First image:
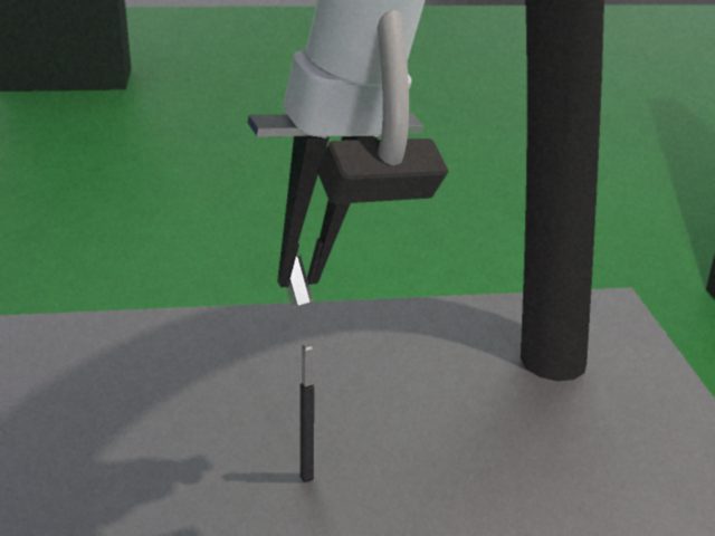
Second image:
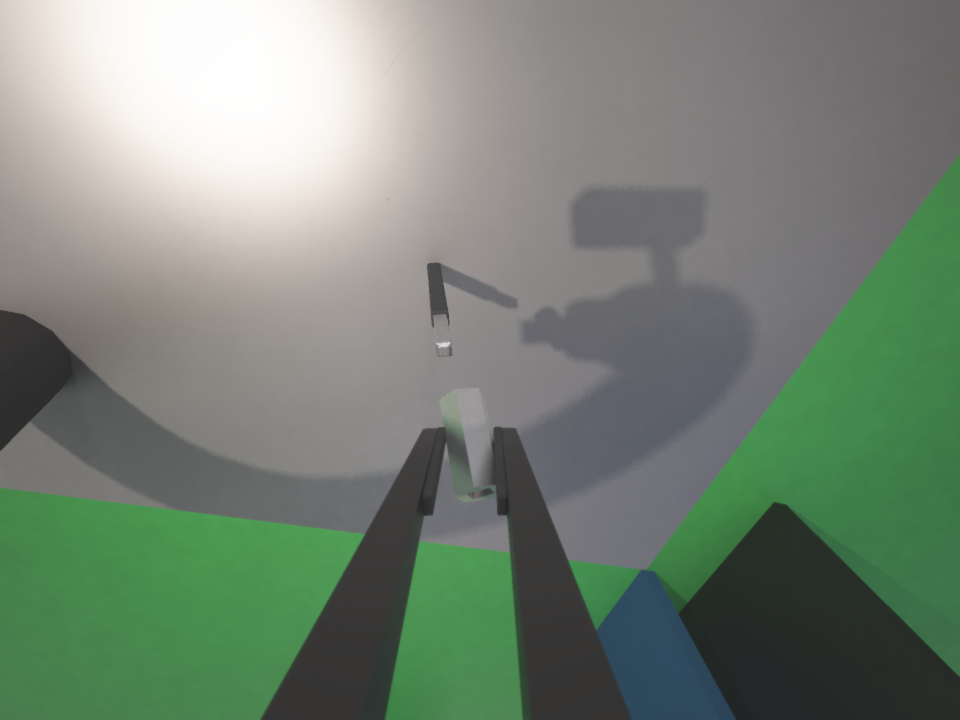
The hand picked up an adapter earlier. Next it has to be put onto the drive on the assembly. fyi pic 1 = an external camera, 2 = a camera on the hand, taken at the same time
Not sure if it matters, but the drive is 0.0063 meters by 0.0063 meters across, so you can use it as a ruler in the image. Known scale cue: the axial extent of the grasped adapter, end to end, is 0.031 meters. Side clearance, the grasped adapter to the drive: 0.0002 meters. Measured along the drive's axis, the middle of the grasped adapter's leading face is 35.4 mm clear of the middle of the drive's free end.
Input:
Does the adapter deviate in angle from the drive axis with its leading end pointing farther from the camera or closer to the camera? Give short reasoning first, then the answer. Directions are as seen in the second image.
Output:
If it were straight, the adapter would be seen about 33° from end-on
It's seen about 62° from end-on
Its tail end leans 62 - 33 = 29° farther from the camera, so its leading end points closer to the camera
=> closer
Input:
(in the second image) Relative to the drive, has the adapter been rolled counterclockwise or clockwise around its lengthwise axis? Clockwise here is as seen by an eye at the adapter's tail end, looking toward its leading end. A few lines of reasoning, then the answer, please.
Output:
Across its leading end, its midline runs from (443, 404) to (481, 392)
Matched to the drive, that would run from (441, 401) to (482, 395)
So it's rolled about 18° counterclockwise
=> counterclockwise
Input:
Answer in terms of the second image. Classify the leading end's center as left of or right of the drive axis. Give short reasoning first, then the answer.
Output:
Leading end at (462, 398), drive at (444, 351)
Gap along the axis ≈ 35.4 mm
Pushed straight on, it lands at (453, 350)
Its miss has a component of 9.9 px right
Scale that way ≈ 2.52 px/mm
Offset = 9.9 / 2.52 = 3.9 mm
=> right
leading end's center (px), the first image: (302, 303)
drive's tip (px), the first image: (307, 345)
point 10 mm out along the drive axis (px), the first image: (307, 333)
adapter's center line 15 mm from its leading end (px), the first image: (296, 281)
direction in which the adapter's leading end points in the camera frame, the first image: [0.26, 0.96, 0.10]
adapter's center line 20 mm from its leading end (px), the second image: (473, 456)
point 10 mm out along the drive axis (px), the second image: (445, 363)
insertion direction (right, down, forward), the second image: [-0.13, -0.46, 0.88]
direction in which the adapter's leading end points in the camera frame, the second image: [-0.20, -0.82, 0.54]
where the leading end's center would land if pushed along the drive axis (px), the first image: (302, 347)
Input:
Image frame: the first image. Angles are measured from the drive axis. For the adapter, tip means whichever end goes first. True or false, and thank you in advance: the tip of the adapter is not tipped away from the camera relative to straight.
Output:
True
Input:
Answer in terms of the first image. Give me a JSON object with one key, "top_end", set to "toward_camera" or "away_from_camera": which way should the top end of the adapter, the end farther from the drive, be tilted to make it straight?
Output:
{"top_end": "toward_camera"}
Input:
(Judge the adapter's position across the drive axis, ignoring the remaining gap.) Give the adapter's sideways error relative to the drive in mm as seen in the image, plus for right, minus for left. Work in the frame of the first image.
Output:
-3.5 mm
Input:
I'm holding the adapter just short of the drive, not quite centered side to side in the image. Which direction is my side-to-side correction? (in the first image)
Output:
Rightward.
